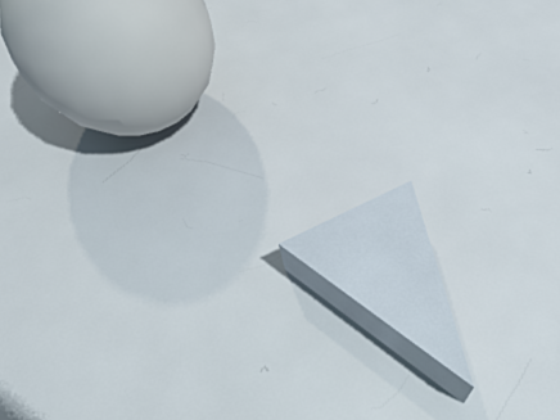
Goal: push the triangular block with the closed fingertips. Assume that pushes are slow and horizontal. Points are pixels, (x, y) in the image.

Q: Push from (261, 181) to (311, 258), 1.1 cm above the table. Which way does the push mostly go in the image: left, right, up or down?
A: down

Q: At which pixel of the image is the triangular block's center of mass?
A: (383, 275)

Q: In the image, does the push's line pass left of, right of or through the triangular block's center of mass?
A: Left of it

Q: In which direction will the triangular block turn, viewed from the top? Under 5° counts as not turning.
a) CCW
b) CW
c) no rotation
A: a
